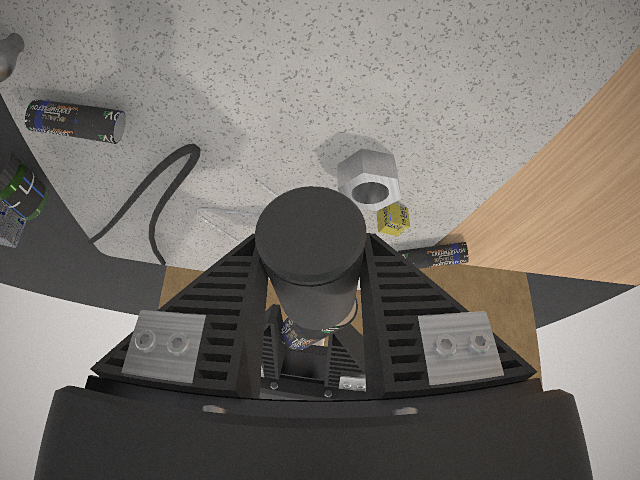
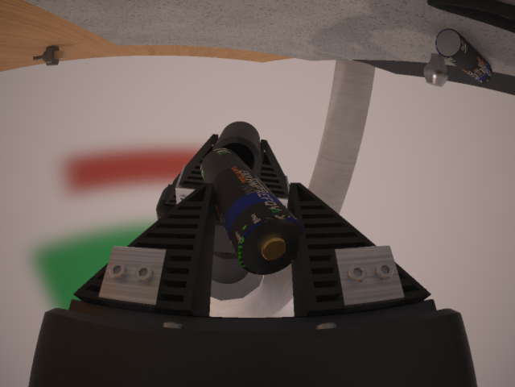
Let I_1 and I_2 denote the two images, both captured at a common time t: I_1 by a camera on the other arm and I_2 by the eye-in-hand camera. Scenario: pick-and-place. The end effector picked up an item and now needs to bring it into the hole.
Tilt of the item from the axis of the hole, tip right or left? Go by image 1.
right
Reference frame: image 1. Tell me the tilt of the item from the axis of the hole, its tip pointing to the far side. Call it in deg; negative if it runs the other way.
-4
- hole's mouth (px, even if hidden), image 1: [317, 293]
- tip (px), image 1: [334, 303]
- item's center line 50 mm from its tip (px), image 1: [304, 327]
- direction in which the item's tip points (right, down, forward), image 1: [0.29, -0.43, -0.85]
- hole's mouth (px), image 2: [235, 161]
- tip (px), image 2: [220, 167]
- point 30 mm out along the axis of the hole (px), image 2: [230, 183]
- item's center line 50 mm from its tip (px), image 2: [251, 214]
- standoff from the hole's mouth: 12.3 mm
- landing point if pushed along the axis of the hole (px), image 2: [223, 160]
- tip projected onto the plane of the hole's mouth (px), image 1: [335, 293]
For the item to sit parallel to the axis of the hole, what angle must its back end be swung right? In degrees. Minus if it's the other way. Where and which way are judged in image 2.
-18
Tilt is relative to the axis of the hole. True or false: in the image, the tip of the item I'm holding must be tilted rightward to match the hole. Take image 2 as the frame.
True
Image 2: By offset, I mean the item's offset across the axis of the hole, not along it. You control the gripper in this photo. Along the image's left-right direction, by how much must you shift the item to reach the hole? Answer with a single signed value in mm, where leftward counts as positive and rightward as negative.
-6.5 mm
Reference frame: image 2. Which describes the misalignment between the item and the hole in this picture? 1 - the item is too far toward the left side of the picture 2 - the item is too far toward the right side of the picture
1
